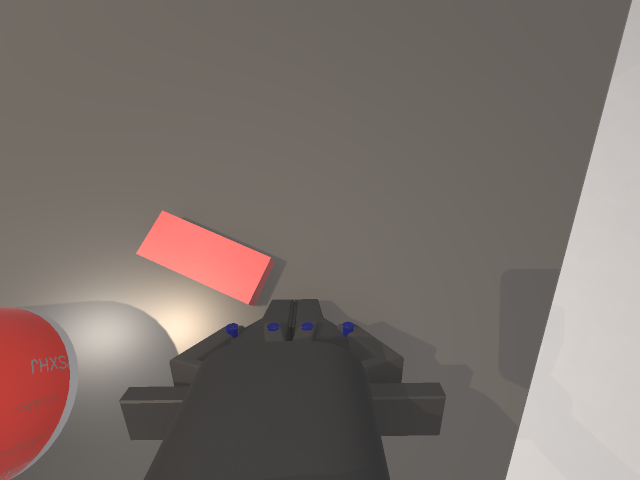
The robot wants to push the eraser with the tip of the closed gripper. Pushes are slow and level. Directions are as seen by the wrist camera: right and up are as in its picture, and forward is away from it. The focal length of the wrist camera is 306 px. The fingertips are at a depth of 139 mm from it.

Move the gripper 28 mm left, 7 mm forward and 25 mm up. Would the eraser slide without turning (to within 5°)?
No

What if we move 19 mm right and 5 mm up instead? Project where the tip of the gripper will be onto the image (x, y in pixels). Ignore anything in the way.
(338, 307)
